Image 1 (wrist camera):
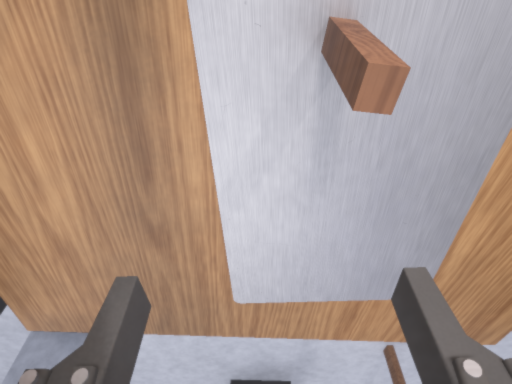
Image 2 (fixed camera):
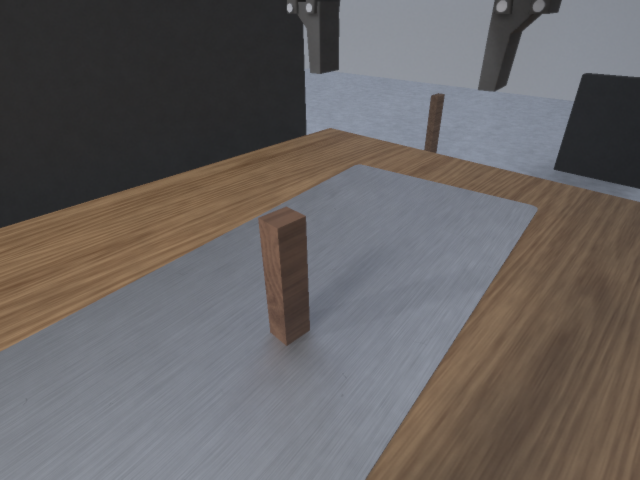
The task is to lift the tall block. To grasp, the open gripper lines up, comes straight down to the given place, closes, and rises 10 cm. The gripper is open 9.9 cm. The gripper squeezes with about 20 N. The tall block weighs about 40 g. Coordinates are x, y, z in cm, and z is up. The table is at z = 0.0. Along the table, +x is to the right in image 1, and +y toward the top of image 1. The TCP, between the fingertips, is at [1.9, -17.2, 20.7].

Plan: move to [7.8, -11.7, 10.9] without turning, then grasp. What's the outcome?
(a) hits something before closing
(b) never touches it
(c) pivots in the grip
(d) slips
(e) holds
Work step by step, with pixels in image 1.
Open fingertips: [283, 69] and [475, 59]
Their height above the table: 10.9 cm
Way in: clear.
The fingers overlap it by 0.3 cm from their tips.
Width at the pads: 2.3 cm
Once gripped, the pads press on it about 5° from head-on.
Weight: about 40 g
Center of mass: [355, 57], 0.8 cm horizontally from the middle of where it's gripped
The pads can hold that.
Answer: e

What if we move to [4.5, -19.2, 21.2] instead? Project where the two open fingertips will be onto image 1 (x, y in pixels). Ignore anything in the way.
[212, 329] and [449, 323]

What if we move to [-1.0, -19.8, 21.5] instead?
[85, 344] and [316, 338]

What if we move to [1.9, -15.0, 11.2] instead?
[180, 128] and [351, 121]

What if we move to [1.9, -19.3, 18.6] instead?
[165, 280] and [369, 274]

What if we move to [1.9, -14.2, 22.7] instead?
[102, 296] and [451, 286]

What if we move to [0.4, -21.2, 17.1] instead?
[151, 277] and [328, 271]

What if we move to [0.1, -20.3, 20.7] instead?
[120, 330] and [337, 324]

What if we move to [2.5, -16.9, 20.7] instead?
[159, 287] and [415, 280]
